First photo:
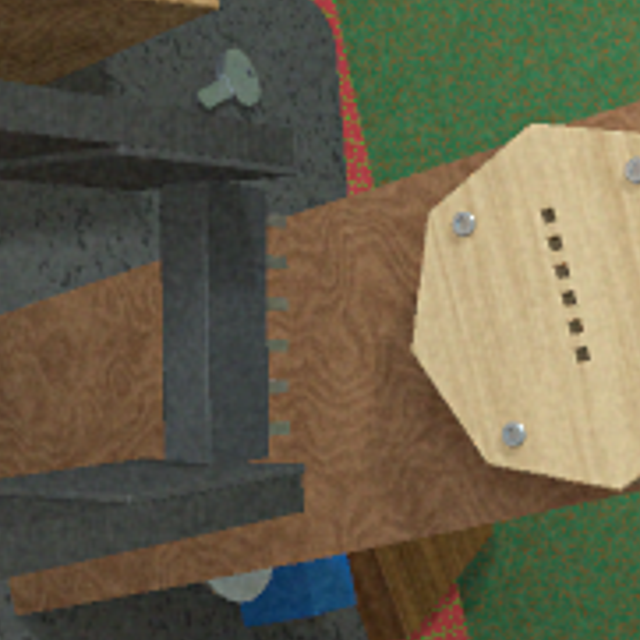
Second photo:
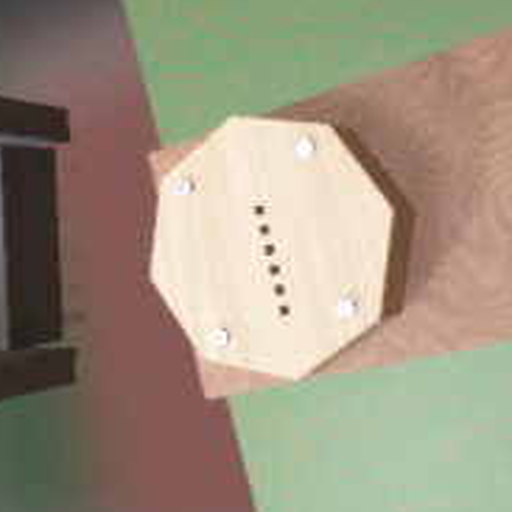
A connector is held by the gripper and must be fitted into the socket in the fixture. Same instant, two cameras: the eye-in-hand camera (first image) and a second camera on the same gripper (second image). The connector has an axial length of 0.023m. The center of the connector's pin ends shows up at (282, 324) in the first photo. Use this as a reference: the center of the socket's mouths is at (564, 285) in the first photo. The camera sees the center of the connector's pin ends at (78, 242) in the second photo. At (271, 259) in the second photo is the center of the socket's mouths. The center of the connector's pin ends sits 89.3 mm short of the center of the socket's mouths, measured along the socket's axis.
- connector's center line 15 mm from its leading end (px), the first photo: (219, 323)
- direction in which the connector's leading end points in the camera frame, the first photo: [0.44, 0.02, 0.90]
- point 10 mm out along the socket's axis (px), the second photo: (254, 261)
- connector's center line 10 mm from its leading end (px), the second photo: (41, 245)
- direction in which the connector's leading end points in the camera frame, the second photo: [0.57, -0.04, 0.82]
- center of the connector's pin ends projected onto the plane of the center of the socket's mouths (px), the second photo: (288, 233)
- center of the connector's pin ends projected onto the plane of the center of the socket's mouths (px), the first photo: (540, 321)
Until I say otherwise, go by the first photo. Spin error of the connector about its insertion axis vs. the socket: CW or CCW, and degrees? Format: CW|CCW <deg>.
CW 13
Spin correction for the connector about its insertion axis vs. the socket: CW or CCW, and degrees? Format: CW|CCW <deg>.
CCW 13
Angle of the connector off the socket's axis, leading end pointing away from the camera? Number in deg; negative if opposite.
2
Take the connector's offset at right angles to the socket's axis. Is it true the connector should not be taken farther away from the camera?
Yes
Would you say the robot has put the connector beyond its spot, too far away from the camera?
Yes
